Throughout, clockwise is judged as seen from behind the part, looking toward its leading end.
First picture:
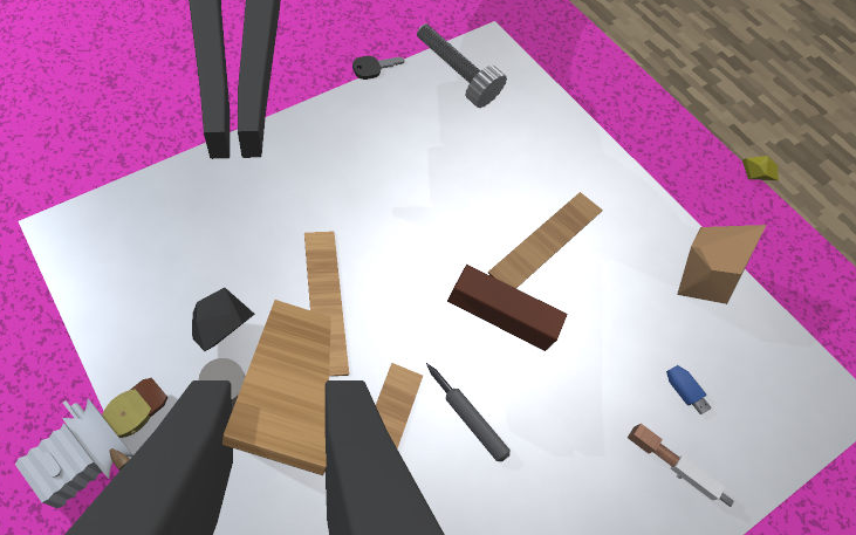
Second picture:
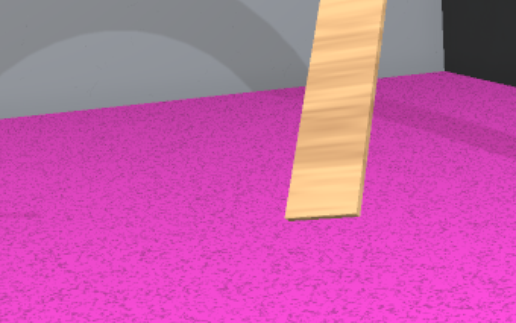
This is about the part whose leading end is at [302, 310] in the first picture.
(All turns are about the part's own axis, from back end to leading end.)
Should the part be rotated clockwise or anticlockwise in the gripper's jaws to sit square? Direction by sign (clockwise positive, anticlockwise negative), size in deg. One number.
-18
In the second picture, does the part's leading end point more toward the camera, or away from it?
toward
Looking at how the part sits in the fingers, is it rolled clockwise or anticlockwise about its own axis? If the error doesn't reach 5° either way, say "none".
clockwise
